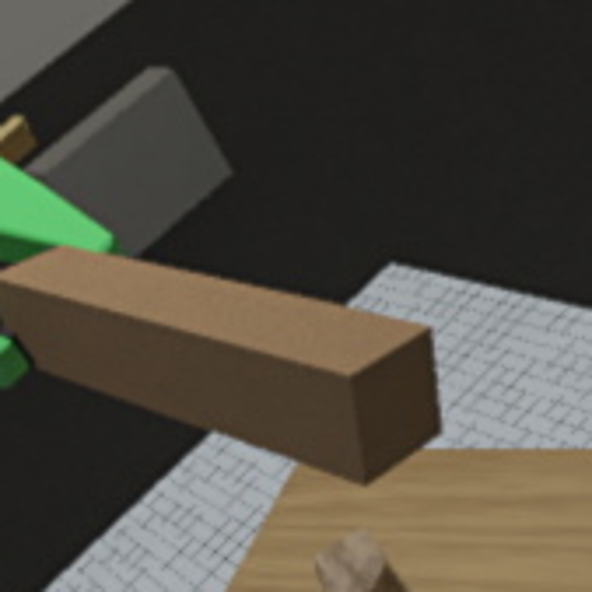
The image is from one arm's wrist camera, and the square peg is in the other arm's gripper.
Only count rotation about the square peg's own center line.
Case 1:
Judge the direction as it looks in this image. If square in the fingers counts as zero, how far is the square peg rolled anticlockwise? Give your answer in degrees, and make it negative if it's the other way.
-20
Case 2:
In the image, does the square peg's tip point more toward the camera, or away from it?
toward
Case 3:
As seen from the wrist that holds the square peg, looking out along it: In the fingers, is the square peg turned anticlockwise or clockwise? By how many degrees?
20° anticlockwise
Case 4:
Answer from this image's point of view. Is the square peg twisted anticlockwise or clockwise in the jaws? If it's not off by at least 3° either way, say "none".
clockwise
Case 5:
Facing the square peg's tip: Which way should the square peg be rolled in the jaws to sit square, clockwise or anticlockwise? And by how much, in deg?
20° anticlockwise
